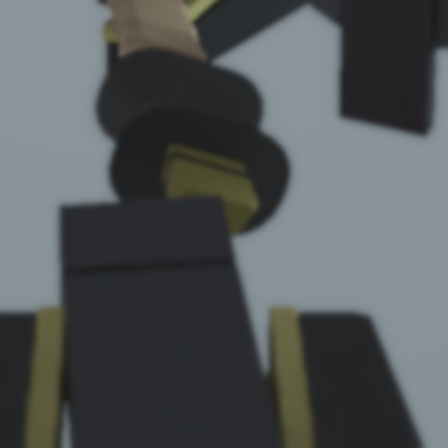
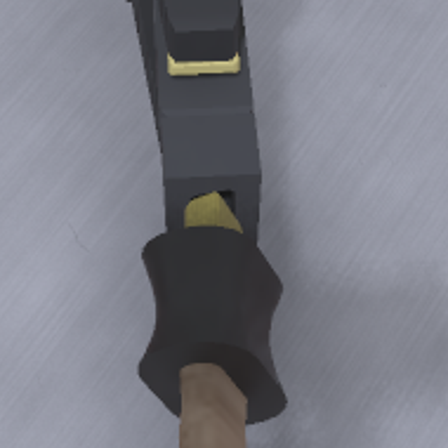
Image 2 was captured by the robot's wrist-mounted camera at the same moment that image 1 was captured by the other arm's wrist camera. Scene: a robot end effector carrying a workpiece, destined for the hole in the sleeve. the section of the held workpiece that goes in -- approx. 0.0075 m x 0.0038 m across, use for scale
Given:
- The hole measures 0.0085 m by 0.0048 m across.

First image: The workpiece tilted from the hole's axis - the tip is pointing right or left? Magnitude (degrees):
right, 2°
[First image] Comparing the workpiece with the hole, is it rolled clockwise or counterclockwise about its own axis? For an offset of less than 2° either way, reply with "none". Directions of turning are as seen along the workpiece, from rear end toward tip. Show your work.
Across its tip, its midline runs from (179, 205) to (247, 224)
Matched to the hole, that would run from (176, 217) to (250, 211)
So it's rolled about 22° counterclockwise
Answer: counterclockwise
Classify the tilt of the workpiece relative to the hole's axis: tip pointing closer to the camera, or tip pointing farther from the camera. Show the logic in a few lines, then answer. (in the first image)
Tip at (213, 214)
30 mm back along its center line: (164, 58)
If it were straight, that would be at (172, 40)
The difference has a component of 15.9 px farther from the camera
At about 8.41 px/mm, that's 15.9 / 8.41 = 1.9 mm
Its rear end leans asin(1.9 / 30) = 4° that way, so its tip points closer to the camera
Answer: closer
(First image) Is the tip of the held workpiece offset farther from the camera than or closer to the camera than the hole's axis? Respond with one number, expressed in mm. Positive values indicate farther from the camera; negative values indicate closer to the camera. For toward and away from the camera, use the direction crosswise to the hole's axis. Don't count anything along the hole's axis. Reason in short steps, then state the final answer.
The first image: tip at (213, 214), hole at (140, 250)
The second image: tip at (213, 212), hole at (212, 214)
Let g be the gap along the axis, d the offset away from the first image's camera, and s the offset to the right in the first image
s ≈ 6.7 mm
In the first image it looks 1.8 mm out along the axis: 0.6 g - 0.8 d + 0.03 s = 1.8
In the second image it looks 0.1 mm across the axis (right is positive): -0.97 d + 0.23 s = 0.1
Solving: g = 4.6 mm, d = 1.5 mm
Answer: +1.5
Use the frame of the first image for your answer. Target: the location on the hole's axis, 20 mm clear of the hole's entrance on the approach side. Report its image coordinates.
(119, 117)
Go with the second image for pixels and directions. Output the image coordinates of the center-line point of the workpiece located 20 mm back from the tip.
(213, 398)
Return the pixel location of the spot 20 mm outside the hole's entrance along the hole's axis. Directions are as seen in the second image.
(227, 386)
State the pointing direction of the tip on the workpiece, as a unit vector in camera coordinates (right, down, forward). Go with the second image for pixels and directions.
[0.00, -0.78, 0.62]
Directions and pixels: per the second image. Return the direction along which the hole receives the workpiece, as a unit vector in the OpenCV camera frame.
[-0.07, -0.76, 0.64]
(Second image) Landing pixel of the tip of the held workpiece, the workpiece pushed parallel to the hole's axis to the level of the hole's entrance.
(210, 175)
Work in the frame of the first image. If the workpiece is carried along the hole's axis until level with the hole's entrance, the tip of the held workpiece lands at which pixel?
(221, 248)
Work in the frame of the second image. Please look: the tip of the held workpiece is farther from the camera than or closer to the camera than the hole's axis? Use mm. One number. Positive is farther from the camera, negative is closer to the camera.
-6.8
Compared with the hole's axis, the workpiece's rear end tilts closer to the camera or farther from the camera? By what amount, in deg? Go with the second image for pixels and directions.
farther, 2°
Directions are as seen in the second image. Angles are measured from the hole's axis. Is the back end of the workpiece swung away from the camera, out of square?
Yes
